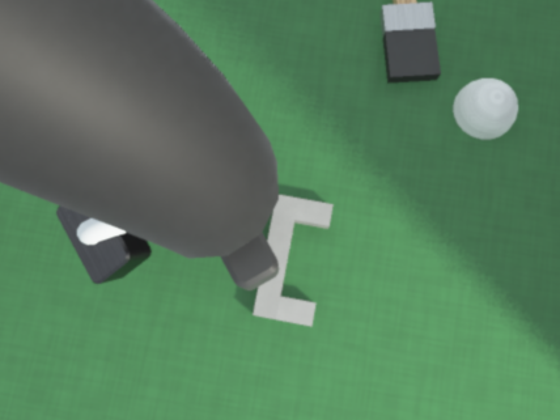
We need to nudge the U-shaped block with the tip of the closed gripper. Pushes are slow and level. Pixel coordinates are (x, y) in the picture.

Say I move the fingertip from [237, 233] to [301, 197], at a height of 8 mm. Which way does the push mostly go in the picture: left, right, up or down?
right

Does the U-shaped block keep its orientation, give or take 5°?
No.
